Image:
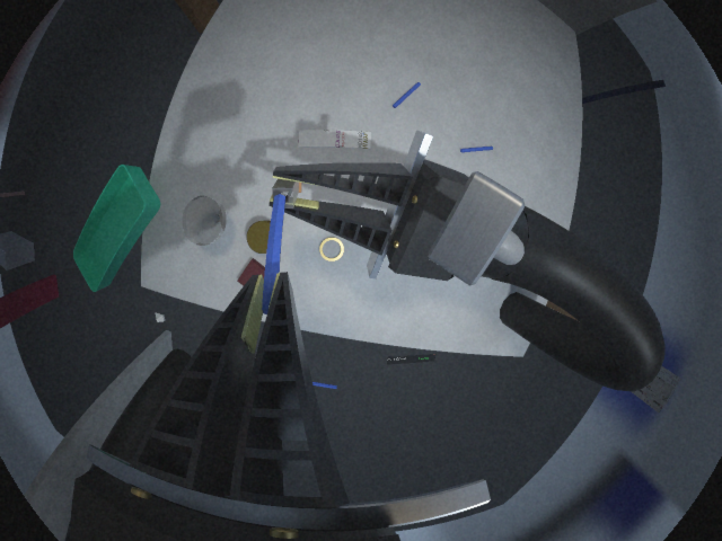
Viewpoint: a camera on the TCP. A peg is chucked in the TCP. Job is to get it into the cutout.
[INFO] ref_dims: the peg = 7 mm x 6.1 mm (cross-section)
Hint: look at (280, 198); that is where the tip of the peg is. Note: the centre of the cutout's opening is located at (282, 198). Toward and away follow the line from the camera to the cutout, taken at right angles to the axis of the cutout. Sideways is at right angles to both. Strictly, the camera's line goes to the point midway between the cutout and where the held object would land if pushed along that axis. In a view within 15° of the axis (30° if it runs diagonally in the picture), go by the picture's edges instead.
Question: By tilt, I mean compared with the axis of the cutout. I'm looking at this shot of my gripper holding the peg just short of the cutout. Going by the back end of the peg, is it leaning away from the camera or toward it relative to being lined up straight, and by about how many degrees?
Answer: Away from the camera, 14°
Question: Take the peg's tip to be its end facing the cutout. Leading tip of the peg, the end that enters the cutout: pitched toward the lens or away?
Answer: Toward the lens
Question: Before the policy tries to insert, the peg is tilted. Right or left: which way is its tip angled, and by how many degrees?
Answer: Left, 11 degrees
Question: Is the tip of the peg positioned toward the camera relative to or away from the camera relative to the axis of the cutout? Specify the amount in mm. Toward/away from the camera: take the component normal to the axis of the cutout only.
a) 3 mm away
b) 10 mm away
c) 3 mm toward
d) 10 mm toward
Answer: c
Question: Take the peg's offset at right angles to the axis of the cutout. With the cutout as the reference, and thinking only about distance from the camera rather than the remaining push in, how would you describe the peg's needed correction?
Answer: Further from the camera
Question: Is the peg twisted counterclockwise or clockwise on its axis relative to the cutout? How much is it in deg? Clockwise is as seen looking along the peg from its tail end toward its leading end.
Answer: 4° clockwise
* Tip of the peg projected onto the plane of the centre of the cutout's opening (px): (282, 193)
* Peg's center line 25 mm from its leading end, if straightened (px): (270, 219)
